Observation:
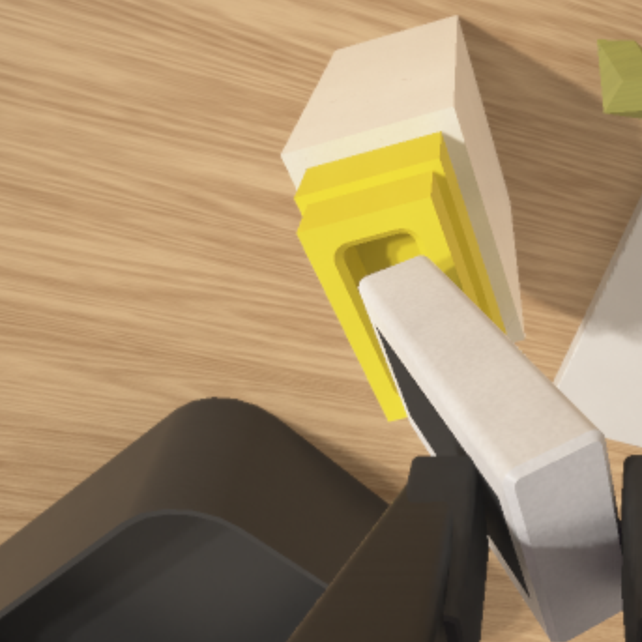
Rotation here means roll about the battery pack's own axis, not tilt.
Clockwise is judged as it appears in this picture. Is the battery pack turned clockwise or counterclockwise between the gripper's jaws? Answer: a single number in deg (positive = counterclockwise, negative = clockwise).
10
